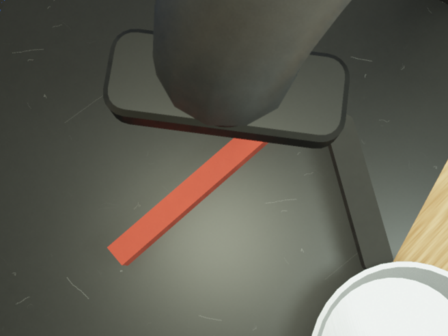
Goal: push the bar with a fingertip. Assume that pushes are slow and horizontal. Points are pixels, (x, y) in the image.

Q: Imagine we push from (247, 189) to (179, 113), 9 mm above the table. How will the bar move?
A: It slides, and turns counterclockwise by about 45° (seen from above).
